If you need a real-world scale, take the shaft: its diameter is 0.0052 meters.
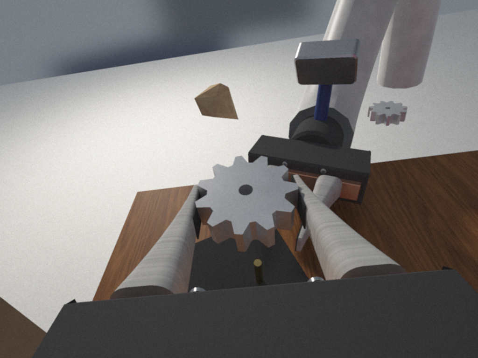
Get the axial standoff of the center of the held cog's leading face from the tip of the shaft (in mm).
57.6 mm

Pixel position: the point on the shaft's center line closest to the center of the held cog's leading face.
(252, 209)

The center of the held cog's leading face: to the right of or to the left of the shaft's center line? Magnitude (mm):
Left, 2.2 mm

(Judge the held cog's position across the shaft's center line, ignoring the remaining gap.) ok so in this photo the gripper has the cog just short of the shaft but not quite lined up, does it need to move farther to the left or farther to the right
farther to the right

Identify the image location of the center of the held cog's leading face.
(248, 208)

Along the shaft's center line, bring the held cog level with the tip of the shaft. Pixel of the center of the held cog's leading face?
(254, 261)

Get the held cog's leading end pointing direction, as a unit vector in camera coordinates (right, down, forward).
[0.11, 0.68, 0.73]

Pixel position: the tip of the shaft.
(257, 262)
